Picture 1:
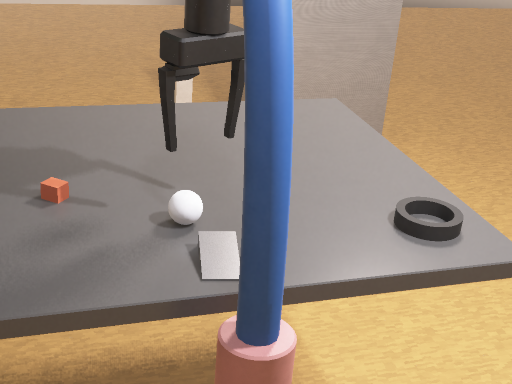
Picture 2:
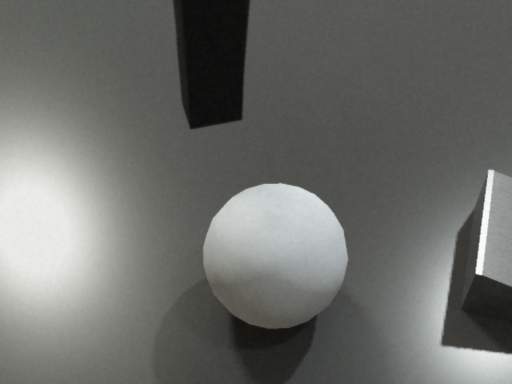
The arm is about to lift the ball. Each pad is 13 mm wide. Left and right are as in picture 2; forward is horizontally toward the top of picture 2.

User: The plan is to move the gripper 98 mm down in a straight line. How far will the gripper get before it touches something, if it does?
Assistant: About 68 mm
